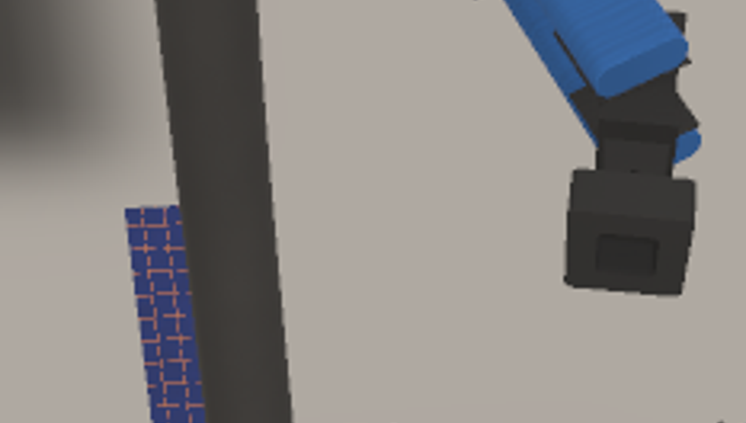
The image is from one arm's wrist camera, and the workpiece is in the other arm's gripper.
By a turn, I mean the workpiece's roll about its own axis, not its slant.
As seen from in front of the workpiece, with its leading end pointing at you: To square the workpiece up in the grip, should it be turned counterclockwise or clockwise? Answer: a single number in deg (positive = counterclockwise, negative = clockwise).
13
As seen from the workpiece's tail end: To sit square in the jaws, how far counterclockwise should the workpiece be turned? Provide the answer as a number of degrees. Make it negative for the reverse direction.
-13
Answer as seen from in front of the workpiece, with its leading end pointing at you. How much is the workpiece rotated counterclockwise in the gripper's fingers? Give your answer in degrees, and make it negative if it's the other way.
-13
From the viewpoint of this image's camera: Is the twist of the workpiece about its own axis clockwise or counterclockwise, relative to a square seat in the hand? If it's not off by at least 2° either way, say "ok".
Clockwise
